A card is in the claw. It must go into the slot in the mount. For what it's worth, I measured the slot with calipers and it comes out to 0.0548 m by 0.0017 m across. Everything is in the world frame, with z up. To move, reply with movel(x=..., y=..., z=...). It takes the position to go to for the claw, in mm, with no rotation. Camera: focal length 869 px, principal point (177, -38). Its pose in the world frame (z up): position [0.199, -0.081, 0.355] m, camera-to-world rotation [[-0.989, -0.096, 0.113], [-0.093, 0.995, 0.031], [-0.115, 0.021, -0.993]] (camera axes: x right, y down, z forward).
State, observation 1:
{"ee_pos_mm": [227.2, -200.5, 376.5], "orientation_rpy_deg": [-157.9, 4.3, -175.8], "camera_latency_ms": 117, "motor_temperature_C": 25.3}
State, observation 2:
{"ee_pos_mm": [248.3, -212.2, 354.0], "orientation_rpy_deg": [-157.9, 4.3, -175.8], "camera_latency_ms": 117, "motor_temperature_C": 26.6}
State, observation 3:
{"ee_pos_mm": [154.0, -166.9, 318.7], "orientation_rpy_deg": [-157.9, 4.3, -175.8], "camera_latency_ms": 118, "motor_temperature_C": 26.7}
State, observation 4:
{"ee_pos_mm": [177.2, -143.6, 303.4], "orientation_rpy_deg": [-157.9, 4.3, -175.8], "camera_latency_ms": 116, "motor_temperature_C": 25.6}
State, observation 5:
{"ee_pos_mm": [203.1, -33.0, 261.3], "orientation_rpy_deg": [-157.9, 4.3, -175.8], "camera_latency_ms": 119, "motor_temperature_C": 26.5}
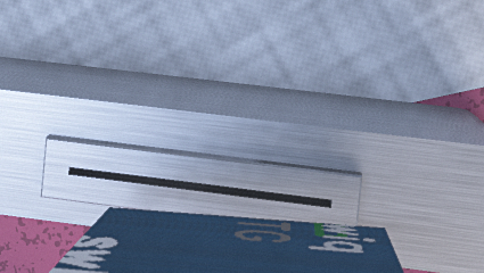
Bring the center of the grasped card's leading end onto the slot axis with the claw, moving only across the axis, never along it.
movel(x=213.3, y=-35.9, z=261.3)

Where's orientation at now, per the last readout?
[-157.9, 4.3, -175.8]
